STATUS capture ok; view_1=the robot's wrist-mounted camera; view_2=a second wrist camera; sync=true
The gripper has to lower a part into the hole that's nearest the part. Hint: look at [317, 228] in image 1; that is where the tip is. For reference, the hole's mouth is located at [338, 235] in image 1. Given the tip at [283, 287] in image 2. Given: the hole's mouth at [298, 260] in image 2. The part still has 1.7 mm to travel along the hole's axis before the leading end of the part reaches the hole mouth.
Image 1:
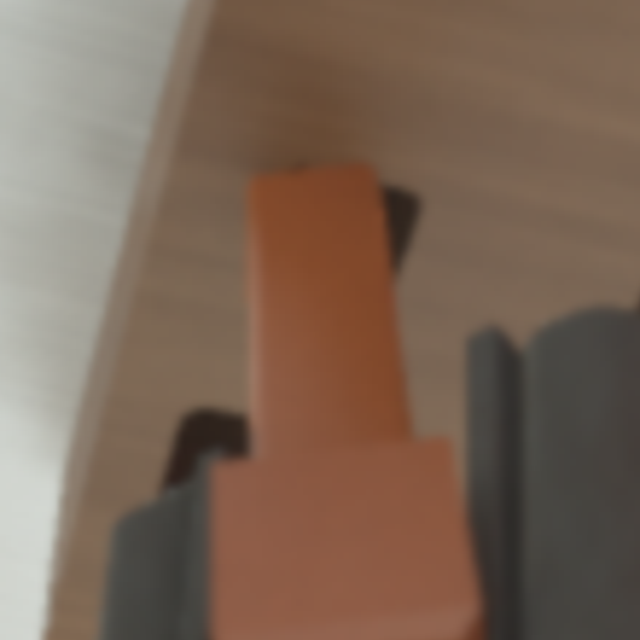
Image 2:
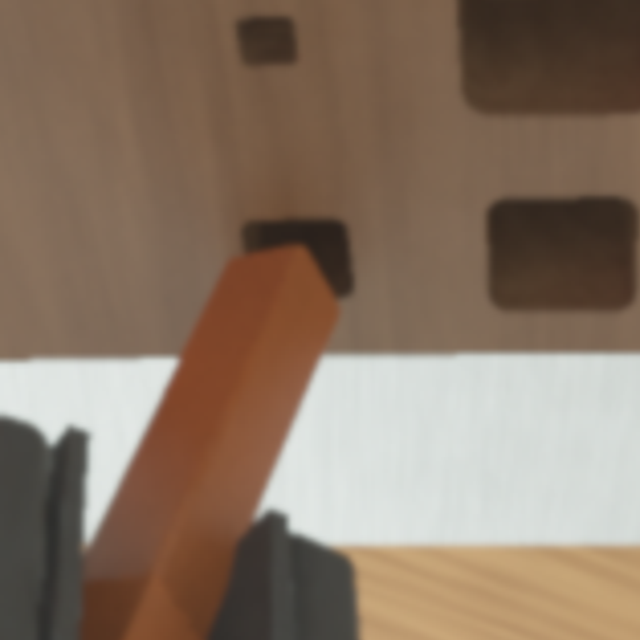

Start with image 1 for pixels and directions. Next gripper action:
Tilt the part's rear end 2.7 degrees to the left and 11.7 degrees further from the camera, pivoting on its tip. Turn it 21.0 degrees clockwise, as seen from its rear end. Shift the part 1.3 mm to the right and 1.7 mm further from the camera. Then slide it straight in.
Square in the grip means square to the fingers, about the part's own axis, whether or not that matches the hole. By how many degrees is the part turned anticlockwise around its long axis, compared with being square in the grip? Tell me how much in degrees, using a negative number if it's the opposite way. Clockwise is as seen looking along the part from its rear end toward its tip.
-27.4
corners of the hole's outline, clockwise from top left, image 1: [285, 161], [428, 193], [388, 305], [250, 275]
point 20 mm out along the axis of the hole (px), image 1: [335, 441]
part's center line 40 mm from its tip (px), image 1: [347, 572]
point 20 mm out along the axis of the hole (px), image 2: [275, 427]
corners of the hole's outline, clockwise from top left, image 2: [238, 220], [347, 217], [356, 298], [252, 300]
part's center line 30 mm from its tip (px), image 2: [165, 549]
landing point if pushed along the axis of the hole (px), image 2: [285, 275]
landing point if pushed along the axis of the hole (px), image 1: [318, 213]
